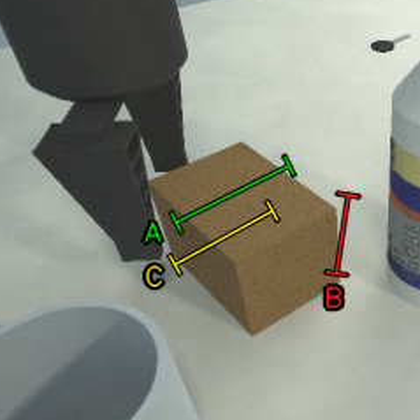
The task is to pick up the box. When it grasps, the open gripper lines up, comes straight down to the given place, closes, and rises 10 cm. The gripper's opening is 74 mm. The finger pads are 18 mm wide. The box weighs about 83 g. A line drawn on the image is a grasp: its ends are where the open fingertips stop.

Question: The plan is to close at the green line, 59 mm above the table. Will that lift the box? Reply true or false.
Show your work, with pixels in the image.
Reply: Open fingertips: (176, 222) and (289, 165)
Way in: clear.
Between the pads: nothing. They close 3 mm short of it.
Answer: false
